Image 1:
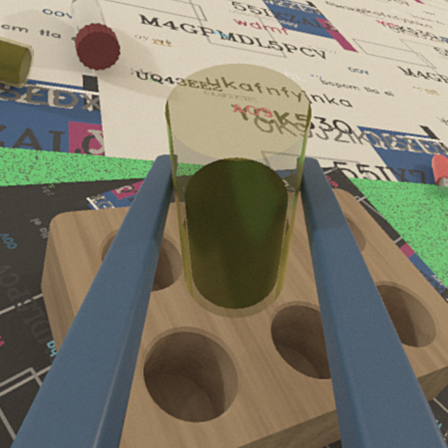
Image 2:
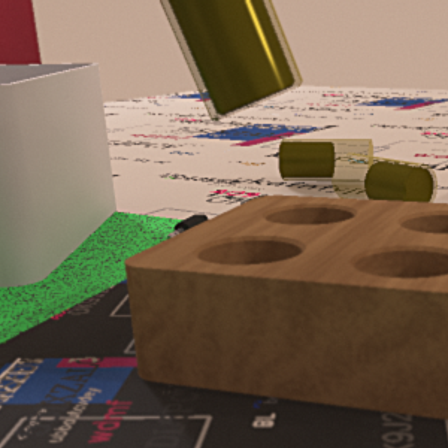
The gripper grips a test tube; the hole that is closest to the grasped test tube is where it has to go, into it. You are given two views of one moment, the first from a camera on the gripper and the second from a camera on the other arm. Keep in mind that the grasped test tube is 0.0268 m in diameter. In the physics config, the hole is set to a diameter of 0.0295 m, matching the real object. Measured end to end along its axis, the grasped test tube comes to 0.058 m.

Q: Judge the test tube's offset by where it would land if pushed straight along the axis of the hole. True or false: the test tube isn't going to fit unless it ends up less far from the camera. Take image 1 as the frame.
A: True

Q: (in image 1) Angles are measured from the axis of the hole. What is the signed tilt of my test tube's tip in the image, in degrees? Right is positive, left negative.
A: 12°

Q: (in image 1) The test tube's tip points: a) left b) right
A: b

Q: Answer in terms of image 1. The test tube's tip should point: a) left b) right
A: a

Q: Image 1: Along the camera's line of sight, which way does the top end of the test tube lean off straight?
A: Toward the camera
